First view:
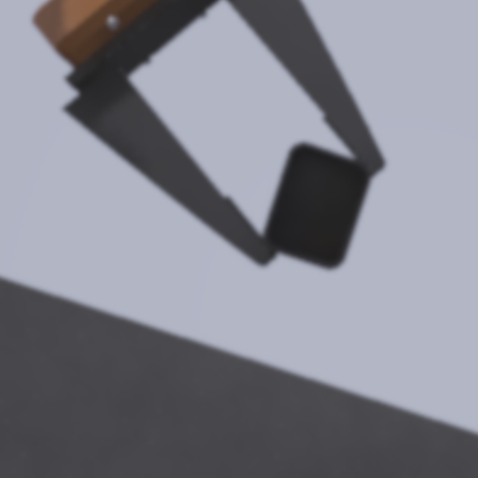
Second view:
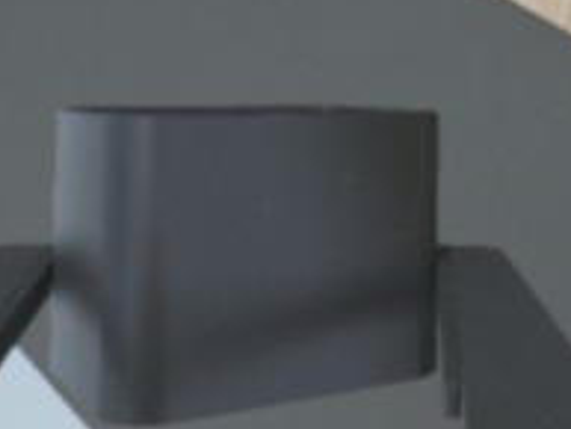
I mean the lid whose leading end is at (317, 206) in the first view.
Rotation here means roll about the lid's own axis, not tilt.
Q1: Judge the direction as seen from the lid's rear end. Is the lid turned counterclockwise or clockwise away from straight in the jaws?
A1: Clockwise
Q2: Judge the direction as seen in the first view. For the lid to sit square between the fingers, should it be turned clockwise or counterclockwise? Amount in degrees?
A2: Clockwise, 32°
